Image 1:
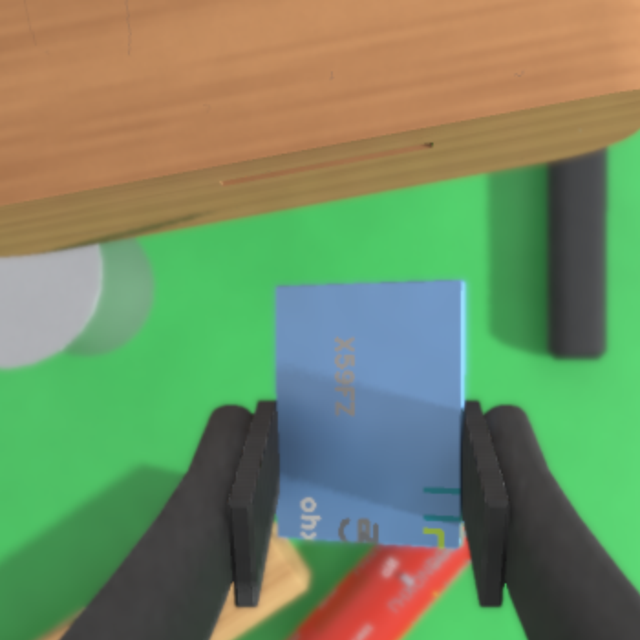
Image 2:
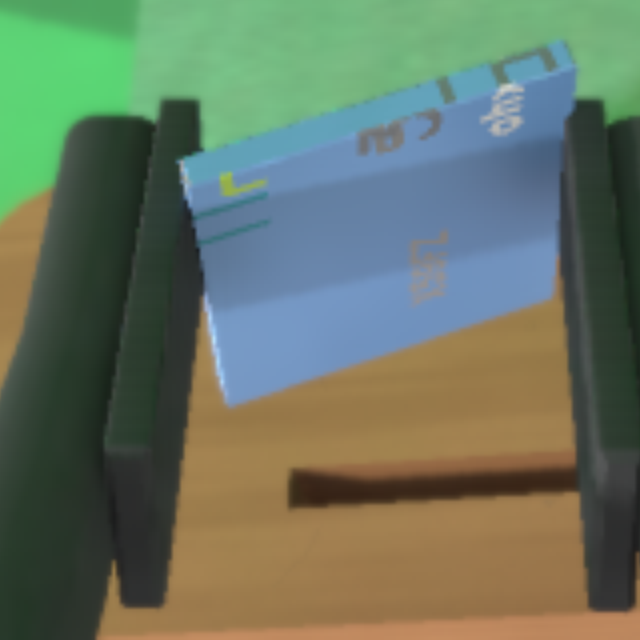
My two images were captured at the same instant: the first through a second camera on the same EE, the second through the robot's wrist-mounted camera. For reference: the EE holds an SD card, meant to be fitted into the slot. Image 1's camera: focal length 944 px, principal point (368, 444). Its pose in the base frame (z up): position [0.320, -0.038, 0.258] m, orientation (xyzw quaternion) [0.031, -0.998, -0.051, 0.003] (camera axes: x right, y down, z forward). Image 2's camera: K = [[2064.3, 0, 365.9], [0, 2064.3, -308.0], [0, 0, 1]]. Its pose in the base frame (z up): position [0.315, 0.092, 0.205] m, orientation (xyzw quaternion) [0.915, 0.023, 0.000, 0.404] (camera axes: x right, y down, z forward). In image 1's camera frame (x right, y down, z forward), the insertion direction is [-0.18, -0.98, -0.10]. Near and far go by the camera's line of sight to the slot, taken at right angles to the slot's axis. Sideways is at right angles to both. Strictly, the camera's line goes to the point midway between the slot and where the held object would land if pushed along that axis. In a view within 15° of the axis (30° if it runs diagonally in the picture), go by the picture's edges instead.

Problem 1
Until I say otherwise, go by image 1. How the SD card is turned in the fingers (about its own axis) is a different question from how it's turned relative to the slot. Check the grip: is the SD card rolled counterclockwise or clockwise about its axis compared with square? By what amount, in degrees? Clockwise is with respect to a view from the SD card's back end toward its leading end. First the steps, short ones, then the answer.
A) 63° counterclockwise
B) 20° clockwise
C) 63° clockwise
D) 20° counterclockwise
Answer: Across its leading end, its midline runs from (278, 286) to (463, 279)
Square in the fingers, that would run from (269, 283) to (465, 283)
So it's rolled about 20° counterclockwise
So: D

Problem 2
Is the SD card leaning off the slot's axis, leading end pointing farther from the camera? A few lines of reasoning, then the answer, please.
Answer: If it were straight, the SD card would be seen about 86° from end-on
It's seen about 85° from end-on
Its back end leans 86 - 85 = 1° closer to the camera, so its leading end points farther from the camera
So: Yes

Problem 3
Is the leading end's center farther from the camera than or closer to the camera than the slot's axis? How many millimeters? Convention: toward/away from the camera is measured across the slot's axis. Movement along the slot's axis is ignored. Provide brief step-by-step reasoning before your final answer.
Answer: Image 1: leading end at (367, 283), slot at (326, 164)
Image 2: leading end at (388, 339), slot at (454, 478)
Let g be the gap along the axis, d the offset away from image 1's camera, and s the offset to the right in image 1
s ≈ 2.3 mm
In image 1 it looks 14.5 mm out along the axis: 0.98 g + 0.19 d = 14.5
In image 2 it looks 10.2 mm out along the axis: 0.4 g + 0.85 d + 0.35 s = 10.2
Solving: g = 13.9 mm, d = 4.5 mm
So: 4.5 mm farther

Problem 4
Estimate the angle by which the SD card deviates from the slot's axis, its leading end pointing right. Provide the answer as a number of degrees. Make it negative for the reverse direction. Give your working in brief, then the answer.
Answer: Leading end at (367, 283)
30 mm back along its center line: (367, 526)
If it were straight, that would be at (410, 521)
The difference has a component of 42.4 px left
At about 8.0 px/mm, that's 42.4 / 8.0 = 5.3 mm
Its back end leans asin(5.3 / 30) = 10° that way, so its leading end points right
So: 10

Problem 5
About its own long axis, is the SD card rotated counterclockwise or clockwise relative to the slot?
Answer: Counterclockwise
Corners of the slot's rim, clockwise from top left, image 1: (219, 181), (433, 142), (432, 147), (223, 186)
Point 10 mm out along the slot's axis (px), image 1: (342, 250)
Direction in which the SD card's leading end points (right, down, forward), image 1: [0.00, -1.00, -0.08]
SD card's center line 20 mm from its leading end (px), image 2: (383, 206)
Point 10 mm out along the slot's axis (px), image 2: (430, 422)
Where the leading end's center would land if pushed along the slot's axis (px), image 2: (423, 420)
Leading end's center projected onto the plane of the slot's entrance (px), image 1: (347, 168)
